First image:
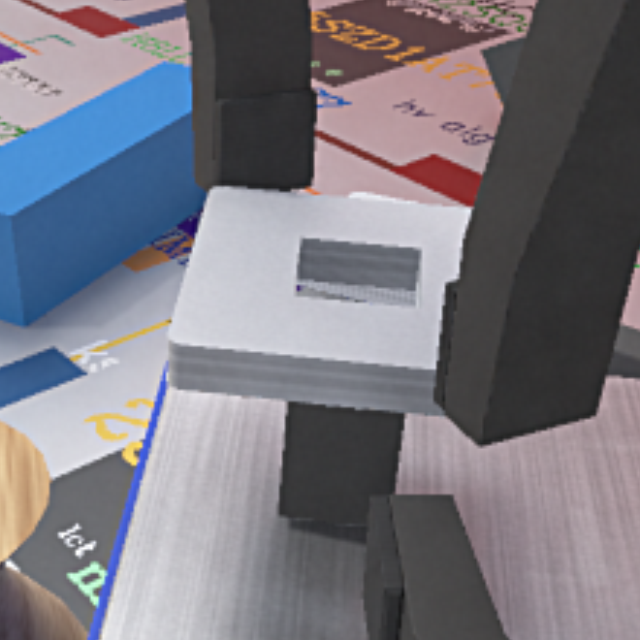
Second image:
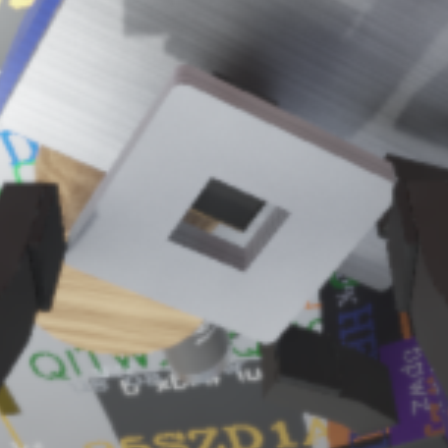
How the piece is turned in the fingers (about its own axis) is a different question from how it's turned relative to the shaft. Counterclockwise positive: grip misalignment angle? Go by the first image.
-31°
